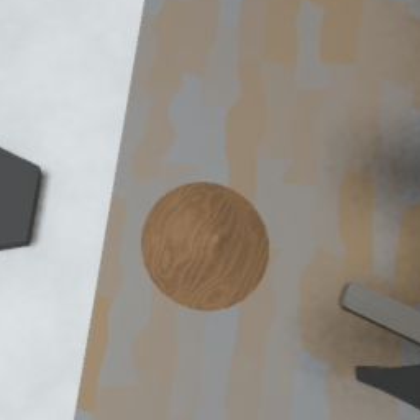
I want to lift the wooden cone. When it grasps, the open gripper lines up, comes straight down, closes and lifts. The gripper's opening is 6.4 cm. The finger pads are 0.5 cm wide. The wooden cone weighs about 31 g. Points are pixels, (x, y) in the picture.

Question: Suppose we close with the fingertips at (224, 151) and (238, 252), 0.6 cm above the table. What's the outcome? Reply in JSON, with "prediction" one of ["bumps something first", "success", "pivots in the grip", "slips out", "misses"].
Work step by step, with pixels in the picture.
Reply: Way in: a finger hits the wooden cone at (239, 252).
Answer: {"prediction": "bumps something first"}
